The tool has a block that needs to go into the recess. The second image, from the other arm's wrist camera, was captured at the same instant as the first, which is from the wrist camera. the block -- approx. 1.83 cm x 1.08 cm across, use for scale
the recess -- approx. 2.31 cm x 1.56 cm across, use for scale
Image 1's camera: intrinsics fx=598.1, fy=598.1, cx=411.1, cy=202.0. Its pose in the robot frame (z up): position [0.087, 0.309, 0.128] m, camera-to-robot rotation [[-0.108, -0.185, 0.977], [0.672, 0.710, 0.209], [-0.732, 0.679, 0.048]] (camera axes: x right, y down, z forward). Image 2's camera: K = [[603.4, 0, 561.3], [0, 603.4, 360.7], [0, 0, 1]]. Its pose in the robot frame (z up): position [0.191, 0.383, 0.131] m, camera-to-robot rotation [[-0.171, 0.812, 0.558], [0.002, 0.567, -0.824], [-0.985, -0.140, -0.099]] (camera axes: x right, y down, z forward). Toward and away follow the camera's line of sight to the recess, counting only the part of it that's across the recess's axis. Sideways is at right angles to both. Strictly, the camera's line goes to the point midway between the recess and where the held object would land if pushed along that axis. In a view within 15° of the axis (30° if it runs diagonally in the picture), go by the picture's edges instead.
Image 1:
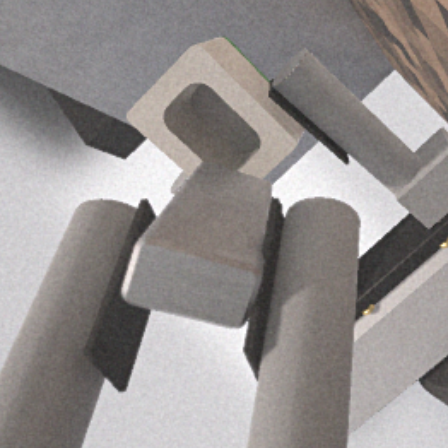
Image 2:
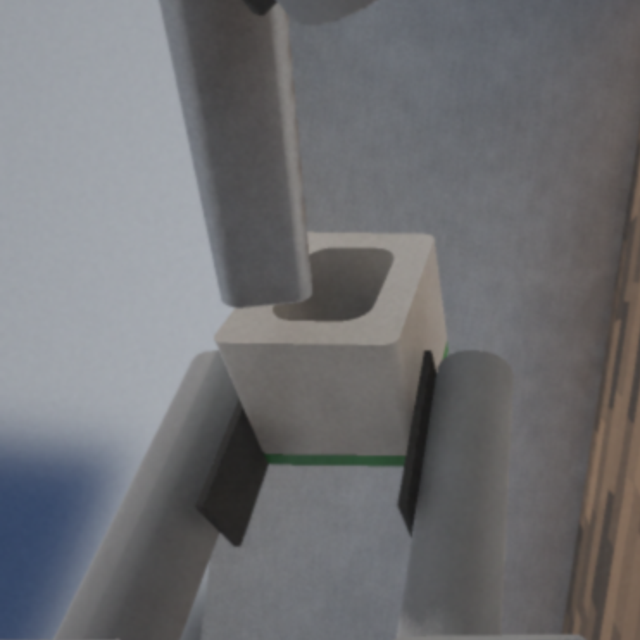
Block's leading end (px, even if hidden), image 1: [231, 191]
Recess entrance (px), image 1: [212, 130]
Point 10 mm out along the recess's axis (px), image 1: [201, 140]
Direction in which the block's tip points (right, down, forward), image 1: [-0.19, -0.24, 0.95]
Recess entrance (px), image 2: [337, 281]
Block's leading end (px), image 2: [262, 269]
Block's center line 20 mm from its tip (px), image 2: [241, 125]
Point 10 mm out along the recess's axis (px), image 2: [323, 225]
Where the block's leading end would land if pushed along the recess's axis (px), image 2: [282, 327]
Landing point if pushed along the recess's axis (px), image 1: [240, 178]
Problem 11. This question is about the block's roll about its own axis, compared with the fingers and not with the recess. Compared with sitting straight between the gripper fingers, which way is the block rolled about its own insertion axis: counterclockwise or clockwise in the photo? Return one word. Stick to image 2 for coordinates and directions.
clockwise
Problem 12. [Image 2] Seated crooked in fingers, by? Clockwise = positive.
+21.5°
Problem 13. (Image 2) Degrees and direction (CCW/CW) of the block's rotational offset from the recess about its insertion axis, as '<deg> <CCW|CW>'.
26.2 CCW
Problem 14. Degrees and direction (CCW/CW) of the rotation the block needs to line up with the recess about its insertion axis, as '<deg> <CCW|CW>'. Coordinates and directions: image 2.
26.2 CW
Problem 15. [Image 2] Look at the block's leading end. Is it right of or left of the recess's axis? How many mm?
10 mm left
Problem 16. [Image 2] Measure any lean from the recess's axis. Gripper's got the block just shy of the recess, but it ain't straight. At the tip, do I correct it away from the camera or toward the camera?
Toward
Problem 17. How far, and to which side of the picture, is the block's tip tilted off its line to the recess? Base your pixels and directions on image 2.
8.3° to the left
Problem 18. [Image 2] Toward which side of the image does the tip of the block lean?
Left
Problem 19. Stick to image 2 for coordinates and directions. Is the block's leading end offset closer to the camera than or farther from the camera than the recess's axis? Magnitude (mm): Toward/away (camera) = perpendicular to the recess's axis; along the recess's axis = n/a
10 mm closer
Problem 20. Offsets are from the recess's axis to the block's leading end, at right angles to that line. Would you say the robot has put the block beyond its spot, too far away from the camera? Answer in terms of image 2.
No
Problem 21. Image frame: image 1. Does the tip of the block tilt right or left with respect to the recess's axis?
Left
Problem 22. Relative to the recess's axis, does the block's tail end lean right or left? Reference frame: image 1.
Right
